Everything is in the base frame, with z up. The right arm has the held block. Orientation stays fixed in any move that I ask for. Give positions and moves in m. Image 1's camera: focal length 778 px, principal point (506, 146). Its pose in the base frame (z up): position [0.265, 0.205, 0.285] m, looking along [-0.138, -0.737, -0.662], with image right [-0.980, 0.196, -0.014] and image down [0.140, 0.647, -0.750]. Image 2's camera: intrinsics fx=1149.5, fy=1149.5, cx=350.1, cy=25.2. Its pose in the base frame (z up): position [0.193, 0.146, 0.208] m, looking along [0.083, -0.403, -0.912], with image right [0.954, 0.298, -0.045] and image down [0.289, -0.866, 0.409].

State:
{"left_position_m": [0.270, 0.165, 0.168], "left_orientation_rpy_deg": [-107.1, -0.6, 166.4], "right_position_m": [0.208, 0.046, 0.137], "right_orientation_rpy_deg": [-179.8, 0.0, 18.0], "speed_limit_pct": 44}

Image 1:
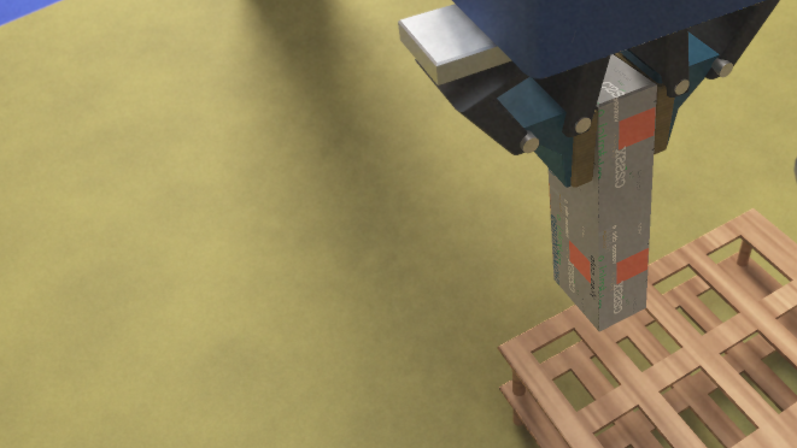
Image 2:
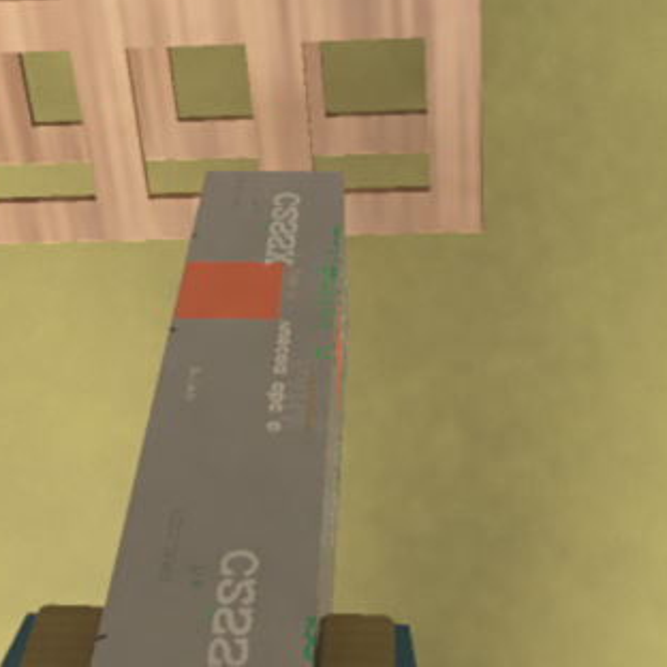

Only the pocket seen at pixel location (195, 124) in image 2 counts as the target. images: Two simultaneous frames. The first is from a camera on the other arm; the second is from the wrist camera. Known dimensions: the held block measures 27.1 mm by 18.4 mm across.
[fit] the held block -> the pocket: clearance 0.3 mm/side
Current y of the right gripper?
0.046
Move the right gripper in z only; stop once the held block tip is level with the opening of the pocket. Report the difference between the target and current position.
[0.000, 0.000, -0.028]
